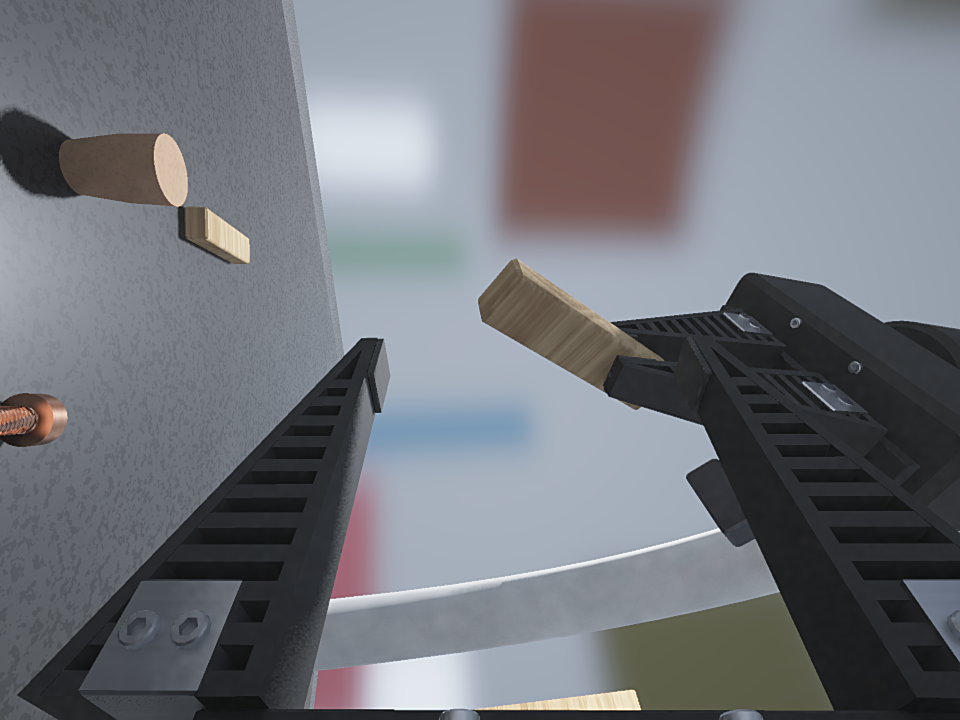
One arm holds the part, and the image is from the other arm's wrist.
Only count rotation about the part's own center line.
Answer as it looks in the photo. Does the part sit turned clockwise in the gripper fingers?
yes
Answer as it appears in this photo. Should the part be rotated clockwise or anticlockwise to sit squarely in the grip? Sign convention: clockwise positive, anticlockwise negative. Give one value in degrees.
-4.8
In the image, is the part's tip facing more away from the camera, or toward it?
toward
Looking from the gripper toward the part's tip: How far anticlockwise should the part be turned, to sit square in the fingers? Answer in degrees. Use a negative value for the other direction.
-4.8
